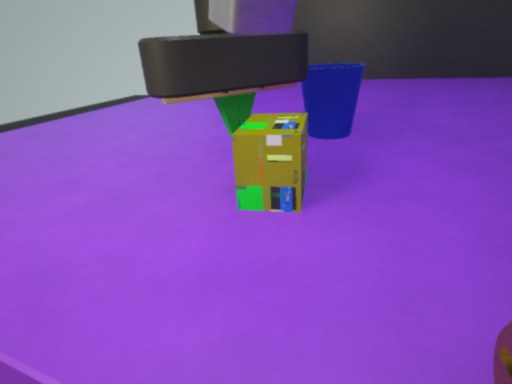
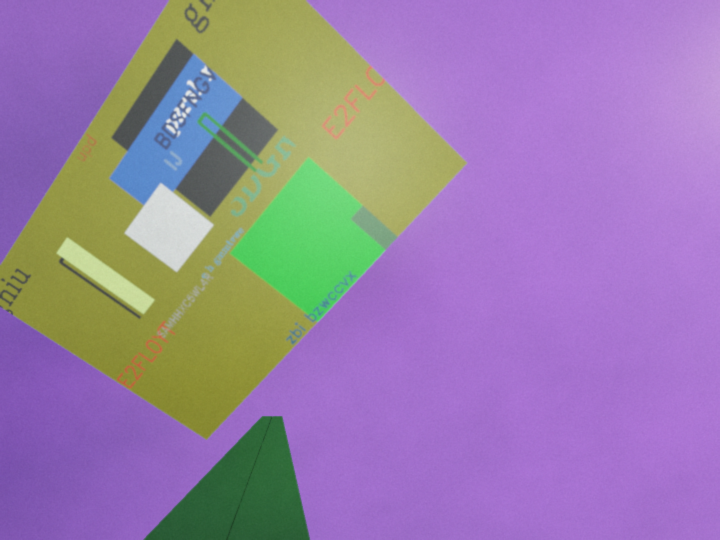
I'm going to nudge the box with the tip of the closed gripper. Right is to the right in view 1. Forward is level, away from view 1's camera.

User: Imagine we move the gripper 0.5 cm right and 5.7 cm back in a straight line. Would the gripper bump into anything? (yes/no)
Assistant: yes
